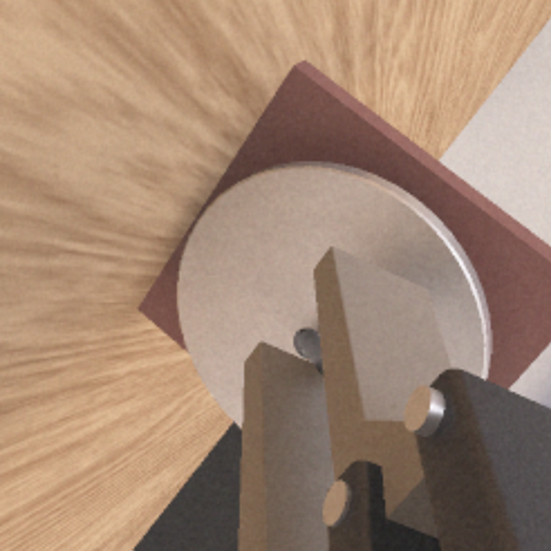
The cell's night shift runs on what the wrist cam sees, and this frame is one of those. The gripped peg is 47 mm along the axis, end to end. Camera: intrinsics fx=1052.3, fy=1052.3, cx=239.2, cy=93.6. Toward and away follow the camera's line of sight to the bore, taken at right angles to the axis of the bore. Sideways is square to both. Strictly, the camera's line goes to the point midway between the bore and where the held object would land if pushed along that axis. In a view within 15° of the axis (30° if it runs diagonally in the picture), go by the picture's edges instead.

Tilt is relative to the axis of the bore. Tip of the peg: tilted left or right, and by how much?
Left by 11°
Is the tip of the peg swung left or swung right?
It's swung left.
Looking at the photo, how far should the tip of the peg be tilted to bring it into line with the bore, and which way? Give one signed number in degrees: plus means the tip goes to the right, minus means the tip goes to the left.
11°
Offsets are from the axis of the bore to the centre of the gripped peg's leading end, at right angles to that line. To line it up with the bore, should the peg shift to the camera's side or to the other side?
the other side
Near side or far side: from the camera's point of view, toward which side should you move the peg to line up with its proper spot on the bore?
Far side
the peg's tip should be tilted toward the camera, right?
yes
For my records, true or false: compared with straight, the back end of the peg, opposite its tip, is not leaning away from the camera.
True
